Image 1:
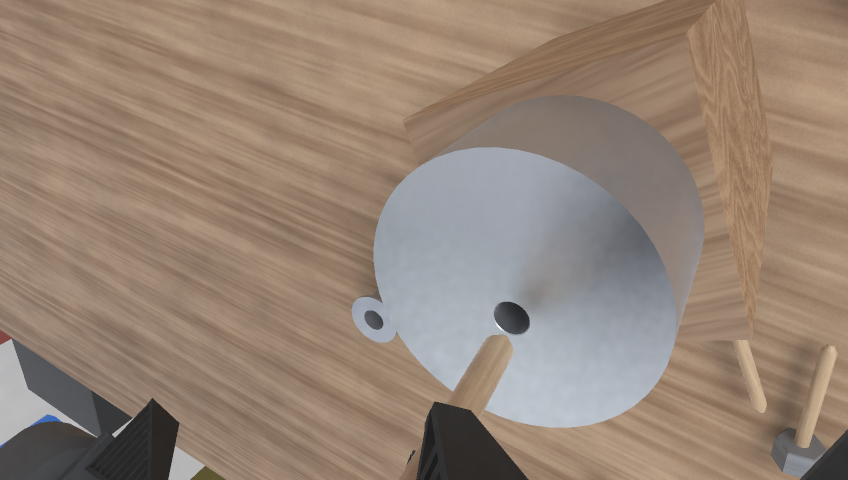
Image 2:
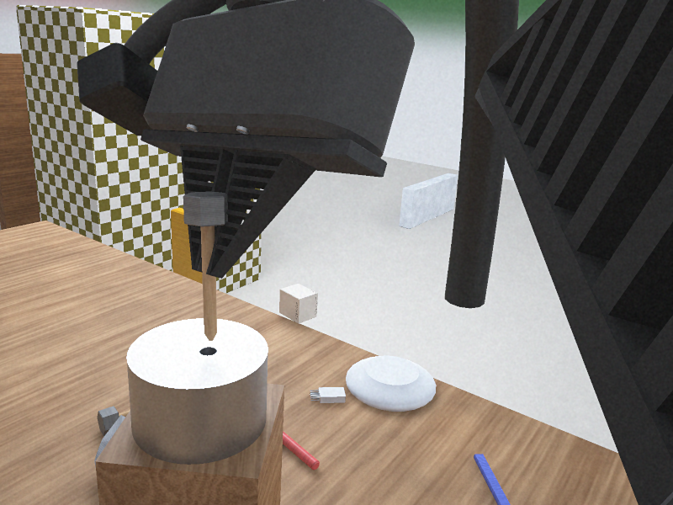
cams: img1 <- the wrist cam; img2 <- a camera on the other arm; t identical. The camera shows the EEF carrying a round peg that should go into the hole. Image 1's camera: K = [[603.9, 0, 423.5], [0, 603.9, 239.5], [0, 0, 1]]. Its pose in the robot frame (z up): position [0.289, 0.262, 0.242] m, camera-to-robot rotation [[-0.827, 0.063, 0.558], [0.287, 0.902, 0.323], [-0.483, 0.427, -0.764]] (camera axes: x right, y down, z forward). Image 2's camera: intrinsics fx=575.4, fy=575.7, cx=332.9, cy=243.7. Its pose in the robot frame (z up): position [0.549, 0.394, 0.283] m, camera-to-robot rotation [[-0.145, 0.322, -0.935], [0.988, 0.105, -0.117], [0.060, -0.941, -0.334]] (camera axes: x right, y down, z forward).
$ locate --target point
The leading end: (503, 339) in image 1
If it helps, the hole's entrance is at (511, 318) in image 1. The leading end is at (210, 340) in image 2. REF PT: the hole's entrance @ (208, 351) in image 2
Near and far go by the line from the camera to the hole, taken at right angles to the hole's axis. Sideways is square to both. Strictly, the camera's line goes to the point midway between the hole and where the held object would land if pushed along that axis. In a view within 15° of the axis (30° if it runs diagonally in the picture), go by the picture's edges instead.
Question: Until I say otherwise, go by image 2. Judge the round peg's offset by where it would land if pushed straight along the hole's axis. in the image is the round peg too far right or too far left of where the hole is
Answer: too far right

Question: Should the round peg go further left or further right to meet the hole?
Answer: left

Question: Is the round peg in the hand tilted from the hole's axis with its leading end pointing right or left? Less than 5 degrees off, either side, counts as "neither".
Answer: neither

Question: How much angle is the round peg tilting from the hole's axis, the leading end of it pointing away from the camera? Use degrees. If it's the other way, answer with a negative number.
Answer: -8
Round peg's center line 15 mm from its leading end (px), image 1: (477, 385)
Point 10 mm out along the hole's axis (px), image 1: (489, 348)
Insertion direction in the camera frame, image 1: [0.48, -0.43, 0.76]
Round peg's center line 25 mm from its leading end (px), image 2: (209, 283)
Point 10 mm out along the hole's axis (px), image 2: (208, 330)
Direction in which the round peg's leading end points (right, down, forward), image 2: [-0.02, 0.98, 0.21]
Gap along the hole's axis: 5.3 mm
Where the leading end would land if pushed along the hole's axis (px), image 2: (211, 351)
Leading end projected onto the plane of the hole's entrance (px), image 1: (514, 323)

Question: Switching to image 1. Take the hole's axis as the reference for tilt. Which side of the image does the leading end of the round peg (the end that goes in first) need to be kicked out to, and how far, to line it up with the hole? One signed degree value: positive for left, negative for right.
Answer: -3°
